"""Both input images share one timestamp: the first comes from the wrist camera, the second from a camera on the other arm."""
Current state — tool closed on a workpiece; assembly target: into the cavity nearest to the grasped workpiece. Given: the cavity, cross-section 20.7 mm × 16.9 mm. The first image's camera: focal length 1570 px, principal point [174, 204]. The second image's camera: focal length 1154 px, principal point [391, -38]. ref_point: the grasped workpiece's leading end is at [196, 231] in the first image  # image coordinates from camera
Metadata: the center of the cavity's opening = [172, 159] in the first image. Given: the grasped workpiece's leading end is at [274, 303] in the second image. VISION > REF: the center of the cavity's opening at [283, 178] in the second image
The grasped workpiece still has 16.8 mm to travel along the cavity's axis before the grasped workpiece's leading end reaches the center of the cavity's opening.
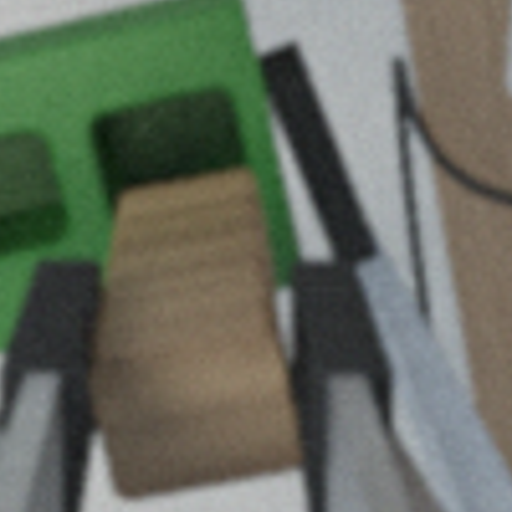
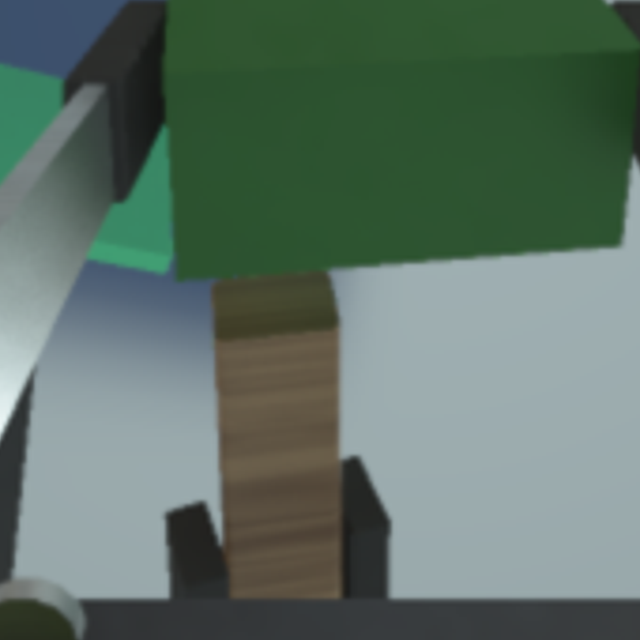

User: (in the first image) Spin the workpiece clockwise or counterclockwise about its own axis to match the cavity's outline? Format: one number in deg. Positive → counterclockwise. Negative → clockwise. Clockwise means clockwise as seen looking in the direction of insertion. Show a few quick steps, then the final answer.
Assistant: Across its leading end, its midline runs from [129, 244] to [263, 218]
Matched to the cavity, that would run from [129, 246] to [263, 216]
So it's rolled about 2° clockwise
Answer: 2
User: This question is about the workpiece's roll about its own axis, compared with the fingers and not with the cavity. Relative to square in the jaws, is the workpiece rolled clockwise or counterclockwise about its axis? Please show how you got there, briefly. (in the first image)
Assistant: Across its leading end, its midline runs from [129, 244] to [263, 218]
Square in the fingers, that would run from [127, 231] to [264, 231]
So it's rolled about 12° counterclockwise
Answer: counterclockwise
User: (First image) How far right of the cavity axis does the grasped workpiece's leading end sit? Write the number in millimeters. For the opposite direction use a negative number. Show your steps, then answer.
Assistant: Leading end at [196, 231], cavity at [172, 159]
Gap along the axis ≈ 16.8 mm
Pushed straight in, it lands at [196, 200]
Its miss has a component of 24.1 px right
Scale that way ≈ 7.09 px/mm
Offset = 24.1 / 7.09 = 3.4 mm
Answer: 3.4
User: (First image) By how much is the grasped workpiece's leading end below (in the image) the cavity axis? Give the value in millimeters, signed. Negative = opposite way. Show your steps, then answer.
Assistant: Leading end at [196, 231], cavity at [172, 159]
Gap along the axis ≈ 16.8 mm
Pushed straight in, it lands at [196, 200]
Its miss has a component of 41.0 px down in the image
Scale that way ≈ 6.9 px/mm
Offset = 41.0 / 6.9 = 5.9 mm
Answer: 5.9
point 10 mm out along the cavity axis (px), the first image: [171, 175]
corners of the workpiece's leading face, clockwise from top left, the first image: [117, 193], [253, 166], [273, 268], [140, 294]
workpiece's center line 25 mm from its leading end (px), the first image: [195, 288]
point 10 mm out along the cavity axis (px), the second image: [284, 236]
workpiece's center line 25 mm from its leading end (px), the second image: [277, 436]
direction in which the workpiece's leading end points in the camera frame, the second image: [0.02, -0.93, -0.37]
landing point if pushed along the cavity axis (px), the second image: [272, 205]
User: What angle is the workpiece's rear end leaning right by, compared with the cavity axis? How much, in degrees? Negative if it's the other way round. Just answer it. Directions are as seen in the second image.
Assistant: 0
